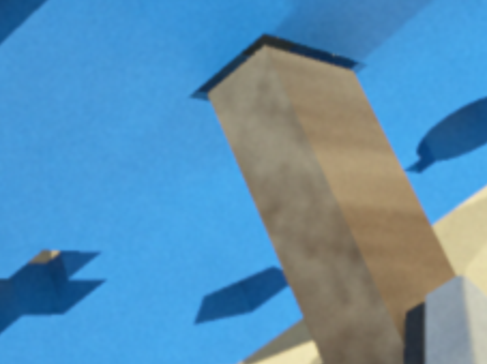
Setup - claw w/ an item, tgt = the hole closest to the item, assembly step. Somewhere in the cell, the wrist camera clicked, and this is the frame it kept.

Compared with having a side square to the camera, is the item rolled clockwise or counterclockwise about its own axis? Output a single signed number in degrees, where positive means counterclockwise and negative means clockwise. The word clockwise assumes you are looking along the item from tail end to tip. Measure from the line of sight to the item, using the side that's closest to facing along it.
+29.6
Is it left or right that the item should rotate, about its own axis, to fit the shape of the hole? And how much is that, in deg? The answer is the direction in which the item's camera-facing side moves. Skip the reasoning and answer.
0.0°
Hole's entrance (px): [282, 79]
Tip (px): [283, 81]
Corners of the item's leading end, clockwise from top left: [206, 93], [264, 44], [353, 70], [300, 112]
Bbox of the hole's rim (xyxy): [195, 37, 362, 116]
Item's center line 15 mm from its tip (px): [342, 208]
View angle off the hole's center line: 62.4°
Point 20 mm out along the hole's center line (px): [363, 252]
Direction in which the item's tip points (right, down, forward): [-0.43, -0.79, 0.43]
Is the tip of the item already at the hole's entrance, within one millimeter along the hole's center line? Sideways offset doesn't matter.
Yes
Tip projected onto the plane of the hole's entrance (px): [282, 79]
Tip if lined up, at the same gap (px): [283, 81]
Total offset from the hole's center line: 0.0 mm
